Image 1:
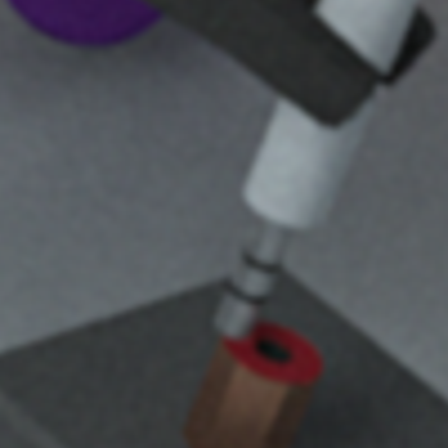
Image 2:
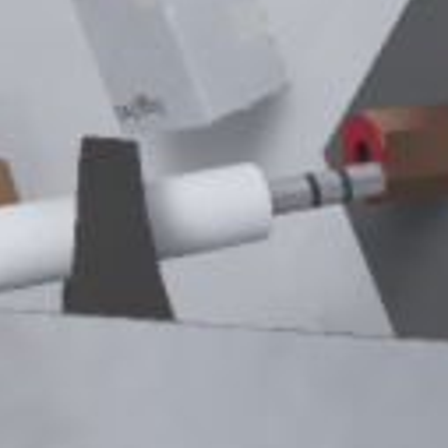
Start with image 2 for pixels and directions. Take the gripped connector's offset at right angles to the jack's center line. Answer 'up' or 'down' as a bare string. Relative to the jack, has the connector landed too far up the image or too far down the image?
down
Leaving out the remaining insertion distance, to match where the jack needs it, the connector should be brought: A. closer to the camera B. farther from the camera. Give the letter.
B
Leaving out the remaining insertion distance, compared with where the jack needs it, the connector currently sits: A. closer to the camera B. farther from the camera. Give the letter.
A
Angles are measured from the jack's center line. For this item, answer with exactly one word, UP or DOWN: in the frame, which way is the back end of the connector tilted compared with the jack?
DOWN
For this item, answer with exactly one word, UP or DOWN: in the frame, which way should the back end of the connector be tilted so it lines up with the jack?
UP
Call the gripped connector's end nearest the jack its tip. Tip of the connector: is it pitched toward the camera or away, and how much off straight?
Toward, 2°
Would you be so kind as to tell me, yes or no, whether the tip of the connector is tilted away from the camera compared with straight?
No
